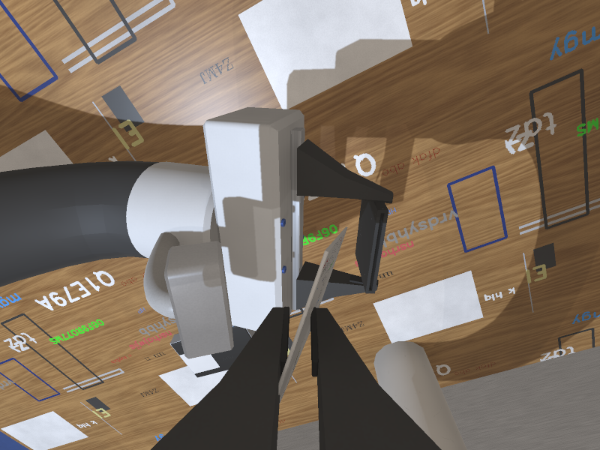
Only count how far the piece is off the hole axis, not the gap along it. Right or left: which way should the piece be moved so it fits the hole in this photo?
right

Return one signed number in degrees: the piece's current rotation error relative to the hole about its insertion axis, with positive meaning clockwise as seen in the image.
15

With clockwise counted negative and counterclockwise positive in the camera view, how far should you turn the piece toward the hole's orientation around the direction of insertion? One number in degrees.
+15°

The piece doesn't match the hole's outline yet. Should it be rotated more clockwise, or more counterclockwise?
It should be rotated more counterclockwise.

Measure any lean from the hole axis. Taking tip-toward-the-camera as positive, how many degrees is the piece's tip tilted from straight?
-27 degrees

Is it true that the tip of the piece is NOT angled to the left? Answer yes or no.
yes

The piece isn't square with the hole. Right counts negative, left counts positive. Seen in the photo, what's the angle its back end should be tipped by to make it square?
-4°

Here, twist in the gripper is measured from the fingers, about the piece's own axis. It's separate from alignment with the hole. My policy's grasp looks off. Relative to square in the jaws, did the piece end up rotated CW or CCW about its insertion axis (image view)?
CW

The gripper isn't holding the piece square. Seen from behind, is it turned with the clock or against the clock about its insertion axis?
It's turned with the clock.

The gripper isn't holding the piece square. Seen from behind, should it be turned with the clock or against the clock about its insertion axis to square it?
It should be turned against the clock.

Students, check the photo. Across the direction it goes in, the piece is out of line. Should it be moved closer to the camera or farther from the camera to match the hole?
Farther

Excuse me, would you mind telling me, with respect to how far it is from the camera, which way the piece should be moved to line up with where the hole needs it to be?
Farther from the camera
